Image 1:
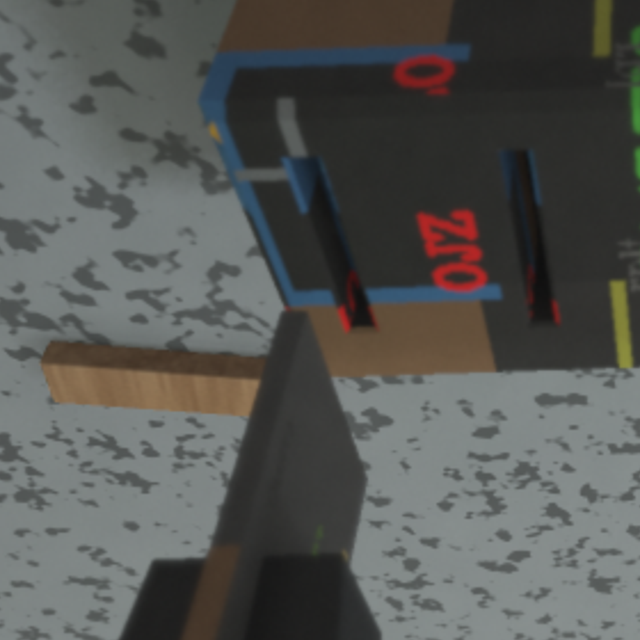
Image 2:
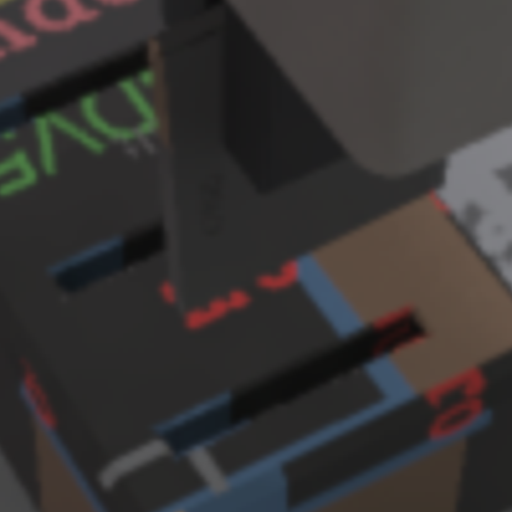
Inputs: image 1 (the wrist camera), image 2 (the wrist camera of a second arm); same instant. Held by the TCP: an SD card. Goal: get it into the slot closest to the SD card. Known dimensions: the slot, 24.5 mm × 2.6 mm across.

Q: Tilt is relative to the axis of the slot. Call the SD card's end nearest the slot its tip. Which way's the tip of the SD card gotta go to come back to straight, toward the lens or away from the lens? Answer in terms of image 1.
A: Toward

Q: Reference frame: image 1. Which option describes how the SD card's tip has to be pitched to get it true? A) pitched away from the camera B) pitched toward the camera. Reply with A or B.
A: B

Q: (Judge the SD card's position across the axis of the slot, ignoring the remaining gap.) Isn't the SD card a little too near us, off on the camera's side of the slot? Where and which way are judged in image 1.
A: No

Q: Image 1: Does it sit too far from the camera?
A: Yes.

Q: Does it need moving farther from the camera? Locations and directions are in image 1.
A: No.

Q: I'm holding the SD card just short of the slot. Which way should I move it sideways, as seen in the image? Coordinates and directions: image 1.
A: Left.

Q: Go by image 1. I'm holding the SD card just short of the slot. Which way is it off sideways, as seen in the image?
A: Right.
